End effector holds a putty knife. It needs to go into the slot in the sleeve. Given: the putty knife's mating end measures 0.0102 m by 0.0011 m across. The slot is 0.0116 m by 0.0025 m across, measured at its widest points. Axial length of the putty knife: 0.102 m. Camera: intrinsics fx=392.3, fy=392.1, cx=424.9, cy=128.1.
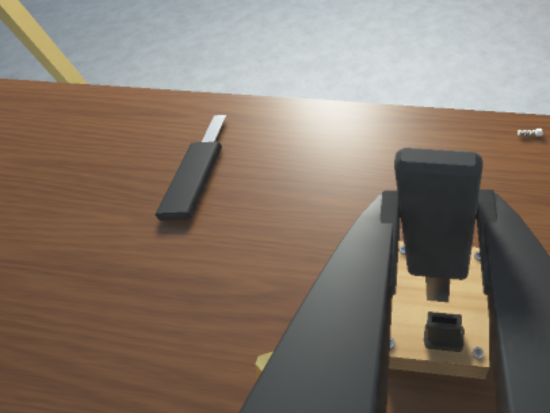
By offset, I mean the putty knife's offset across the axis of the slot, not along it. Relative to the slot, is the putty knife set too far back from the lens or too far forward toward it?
Too far back from the lens, 7.3 mm.
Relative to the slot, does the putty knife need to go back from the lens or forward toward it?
Forward toward the lens, 7.3 mm.
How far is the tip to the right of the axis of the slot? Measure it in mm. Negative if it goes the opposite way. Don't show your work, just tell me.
-2.9
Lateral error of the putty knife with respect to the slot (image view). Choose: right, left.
Left
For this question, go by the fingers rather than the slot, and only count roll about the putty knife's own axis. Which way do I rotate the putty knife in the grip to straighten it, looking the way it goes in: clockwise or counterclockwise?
counterclockwise
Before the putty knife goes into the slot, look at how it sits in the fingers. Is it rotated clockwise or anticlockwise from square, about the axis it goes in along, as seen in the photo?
It's rotated clockwise from square.
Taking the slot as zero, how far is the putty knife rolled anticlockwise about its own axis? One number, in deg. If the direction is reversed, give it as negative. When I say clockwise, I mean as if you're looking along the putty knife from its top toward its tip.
0
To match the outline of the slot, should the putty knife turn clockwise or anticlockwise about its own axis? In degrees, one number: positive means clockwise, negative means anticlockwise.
0
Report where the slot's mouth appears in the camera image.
(444, 320)
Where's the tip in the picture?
(437, 301)
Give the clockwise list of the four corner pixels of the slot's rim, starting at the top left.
(431, 315), (457, 318), (457, 324), (431, 321)
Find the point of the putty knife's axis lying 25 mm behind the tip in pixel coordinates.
(437, 277)
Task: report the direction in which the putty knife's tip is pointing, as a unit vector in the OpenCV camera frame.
[0.02, 0.69, 0.72]
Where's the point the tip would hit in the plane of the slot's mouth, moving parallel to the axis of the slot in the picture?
(437, 303)
